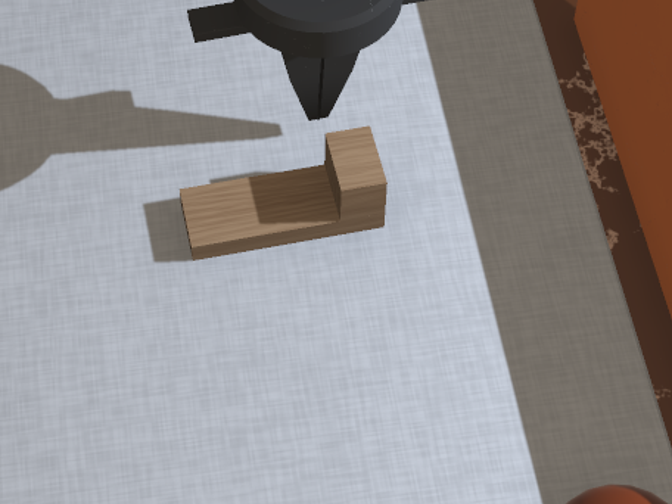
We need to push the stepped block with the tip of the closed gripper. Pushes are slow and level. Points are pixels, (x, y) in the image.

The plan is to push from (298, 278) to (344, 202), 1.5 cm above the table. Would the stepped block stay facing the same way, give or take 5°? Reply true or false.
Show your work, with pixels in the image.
In the image, it goes mostly up.
The center of mass is at (306, 196).
The push's line passes right of the center of mass.
Pushing up, right of the center of mass, turns it counterclockwise.
Answer: false
